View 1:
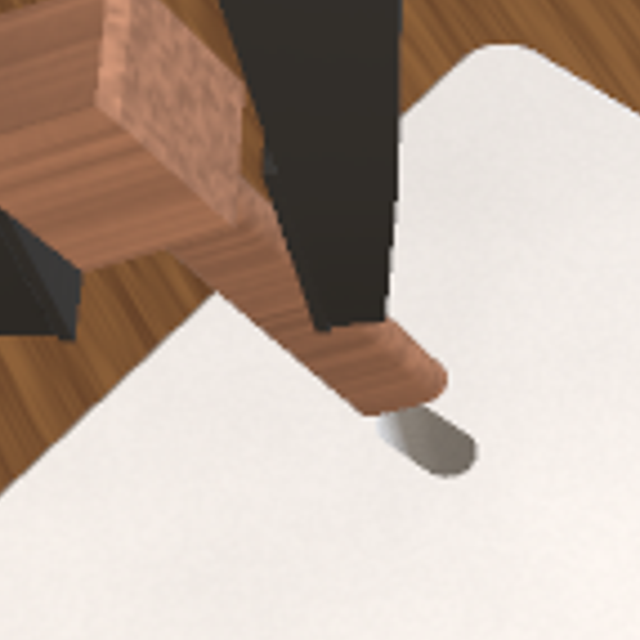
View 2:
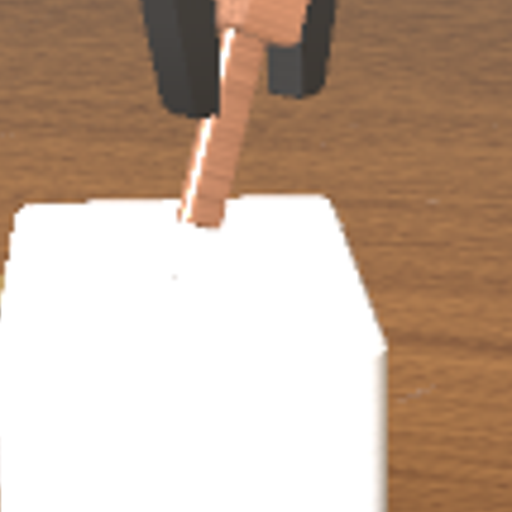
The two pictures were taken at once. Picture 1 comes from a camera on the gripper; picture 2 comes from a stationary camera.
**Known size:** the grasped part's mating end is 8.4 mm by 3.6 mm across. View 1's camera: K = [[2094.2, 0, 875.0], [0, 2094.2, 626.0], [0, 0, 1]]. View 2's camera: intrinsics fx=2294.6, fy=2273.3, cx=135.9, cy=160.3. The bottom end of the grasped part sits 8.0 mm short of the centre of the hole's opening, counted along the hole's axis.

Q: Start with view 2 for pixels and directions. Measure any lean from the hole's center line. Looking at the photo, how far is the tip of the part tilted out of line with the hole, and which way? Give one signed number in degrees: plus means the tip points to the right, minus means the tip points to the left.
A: -15°

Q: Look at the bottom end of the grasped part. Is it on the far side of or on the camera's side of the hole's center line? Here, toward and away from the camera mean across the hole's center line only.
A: far side

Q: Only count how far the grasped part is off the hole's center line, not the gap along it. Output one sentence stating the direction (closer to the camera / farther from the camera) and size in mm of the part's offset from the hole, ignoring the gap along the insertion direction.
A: The part is 0.8 mm farther from the camera.

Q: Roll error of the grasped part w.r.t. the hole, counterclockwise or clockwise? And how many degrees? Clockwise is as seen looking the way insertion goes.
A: 39° counterclockwise

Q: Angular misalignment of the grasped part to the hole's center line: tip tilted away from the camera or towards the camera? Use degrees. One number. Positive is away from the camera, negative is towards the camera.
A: -16

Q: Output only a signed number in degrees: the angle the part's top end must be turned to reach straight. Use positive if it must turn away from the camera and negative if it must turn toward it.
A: -16
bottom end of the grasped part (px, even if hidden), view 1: (404, 392)
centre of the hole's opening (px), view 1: (426, 438)
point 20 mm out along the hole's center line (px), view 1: (387, 298)
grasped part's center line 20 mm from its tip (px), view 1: (259, 263)
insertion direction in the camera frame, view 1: [-0.04, 0.44, 0.90]
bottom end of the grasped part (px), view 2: (198, 226)
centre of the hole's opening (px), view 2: (199, 278)
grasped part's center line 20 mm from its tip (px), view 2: (228, 99)
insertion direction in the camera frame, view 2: [0.03, 0.97, 0.23]
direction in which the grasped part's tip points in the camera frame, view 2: [-0.23, 0.97, -0.04]
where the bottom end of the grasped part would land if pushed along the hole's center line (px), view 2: (199, 276)
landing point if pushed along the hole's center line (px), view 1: (419, 445)

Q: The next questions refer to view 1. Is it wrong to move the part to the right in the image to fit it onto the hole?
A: No

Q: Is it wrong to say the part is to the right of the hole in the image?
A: Yes
